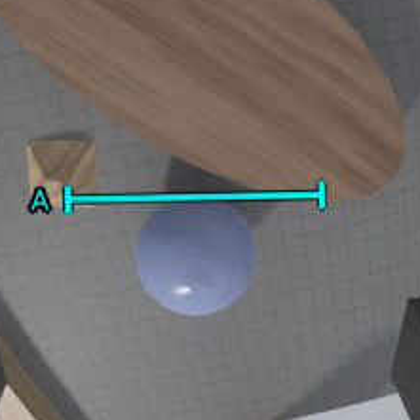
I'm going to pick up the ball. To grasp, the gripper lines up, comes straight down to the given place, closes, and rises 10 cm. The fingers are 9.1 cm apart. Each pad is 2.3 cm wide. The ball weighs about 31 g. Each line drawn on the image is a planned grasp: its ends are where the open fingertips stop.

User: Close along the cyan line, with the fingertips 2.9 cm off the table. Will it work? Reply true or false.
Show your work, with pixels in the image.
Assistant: Open fingertips: [68, 199] and [321, 194]
Way in: clear.
The fingers overlap it by 1.1 cm from their tips.
They only catch its edge, so the first finger pushes it aside.
Answer: false
